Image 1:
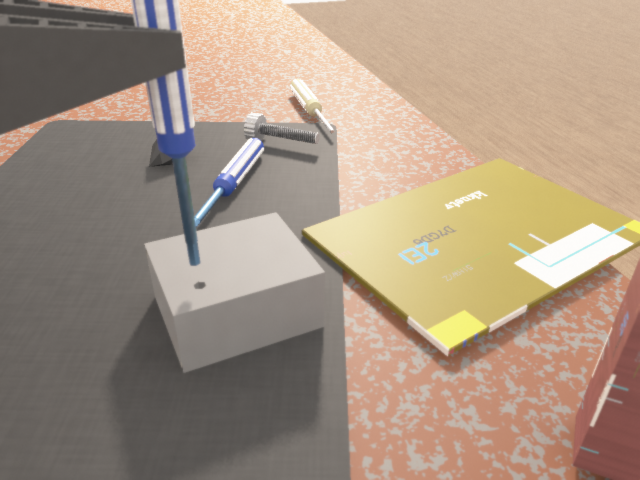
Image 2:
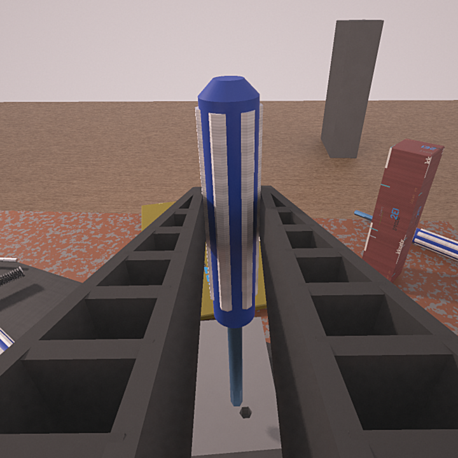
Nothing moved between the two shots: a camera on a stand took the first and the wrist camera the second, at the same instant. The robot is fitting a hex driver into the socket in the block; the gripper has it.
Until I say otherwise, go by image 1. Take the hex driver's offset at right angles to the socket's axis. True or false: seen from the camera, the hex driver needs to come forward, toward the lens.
True
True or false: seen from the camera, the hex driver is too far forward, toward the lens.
False
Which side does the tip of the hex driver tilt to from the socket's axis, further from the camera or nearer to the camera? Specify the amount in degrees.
0°
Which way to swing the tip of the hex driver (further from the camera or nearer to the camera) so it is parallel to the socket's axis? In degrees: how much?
0°
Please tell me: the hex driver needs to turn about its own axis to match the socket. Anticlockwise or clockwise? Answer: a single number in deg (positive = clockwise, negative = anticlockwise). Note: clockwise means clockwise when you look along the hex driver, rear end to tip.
-4
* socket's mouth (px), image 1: (199, 285)
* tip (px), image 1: (194, 263)
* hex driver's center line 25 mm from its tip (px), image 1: (186, 205)
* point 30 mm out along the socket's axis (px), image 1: (190, 217)
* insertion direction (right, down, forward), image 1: [-0.01, 0.83, 0.56]
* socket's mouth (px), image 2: (245, 412)
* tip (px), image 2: (236, 401)
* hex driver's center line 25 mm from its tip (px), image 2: (235, 359)
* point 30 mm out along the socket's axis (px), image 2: (246, 364)
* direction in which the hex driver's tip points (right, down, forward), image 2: [0.03, 0.84, 0.55]
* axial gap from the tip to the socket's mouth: 8 mm
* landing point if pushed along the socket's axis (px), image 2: (236, 413)
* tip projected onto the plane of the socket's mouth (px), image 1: (197, 280)
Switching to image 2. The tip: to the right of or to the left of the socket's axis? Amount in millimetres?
3 mm left
